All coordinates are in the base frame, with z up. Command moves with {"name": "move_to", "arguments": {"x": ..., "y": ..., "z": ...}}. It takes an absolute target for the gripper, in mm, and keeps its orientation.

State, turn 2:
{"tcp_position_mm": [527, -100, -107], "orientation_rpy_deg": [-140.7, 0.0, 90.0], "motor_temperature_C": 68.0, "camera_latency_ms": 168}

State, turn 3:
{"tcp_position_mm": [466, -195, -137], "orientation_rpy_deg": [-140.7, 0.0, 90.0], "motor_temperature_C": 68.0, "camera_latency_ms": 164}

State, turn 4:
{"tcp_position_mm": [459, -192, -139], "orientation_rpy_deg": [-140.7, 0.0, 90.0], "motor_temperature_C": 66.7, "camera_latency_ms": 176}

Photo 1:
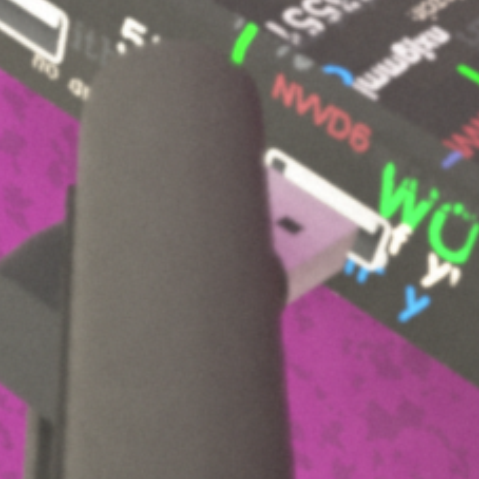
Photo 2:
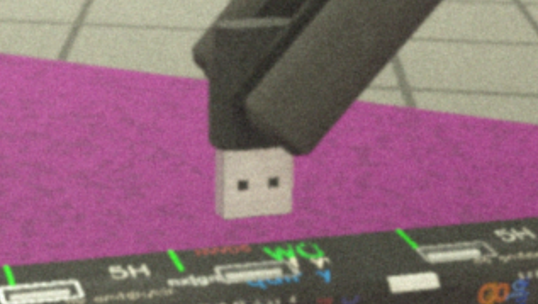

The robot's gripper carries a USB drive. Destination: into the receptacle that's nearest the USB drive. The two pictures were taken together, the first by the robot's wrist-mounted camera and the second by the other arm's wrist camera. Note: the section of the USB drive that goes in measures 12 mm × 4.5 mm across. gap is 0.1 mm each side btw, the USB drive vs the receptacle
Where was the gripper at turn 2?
[527, -100, -107]
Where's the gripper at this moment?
[459, -192, -139]
